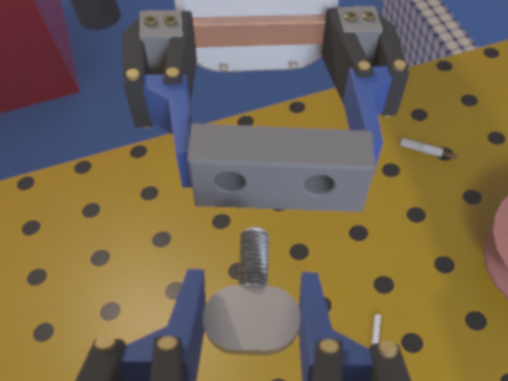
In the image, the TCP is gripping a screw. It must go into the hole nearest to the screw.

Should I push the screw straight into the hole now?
Not yet. Swing the screw's rear end 6° toward the camera, pivoting on its tip. Shift the screw 9.4 mm left and 3.4 mm away from the camera. Then guide it straight in.
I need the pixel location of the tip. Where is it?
[254, 234]
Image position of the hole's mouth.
[230, 182]
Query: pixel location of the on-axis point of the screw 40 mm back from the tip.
[251, 349]
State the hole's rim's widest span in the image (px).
31 px
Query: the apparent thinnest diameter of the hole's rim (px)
20 px
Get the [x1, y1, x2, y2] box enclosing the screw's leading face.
[240, 227, 268, 240]
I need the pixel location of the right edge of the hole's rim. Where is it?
[245, 183]
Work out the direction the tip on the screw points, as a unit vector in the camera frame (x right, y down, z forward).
[0.00, -0.92, 0.40]
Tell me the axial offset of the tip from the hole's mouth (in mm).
24.2 mm
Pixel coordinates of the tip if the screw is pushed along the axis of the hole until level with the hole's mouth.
[256, 178]
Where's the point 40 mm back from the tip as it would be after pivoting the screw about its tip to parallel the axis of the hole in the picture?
[251, 344]
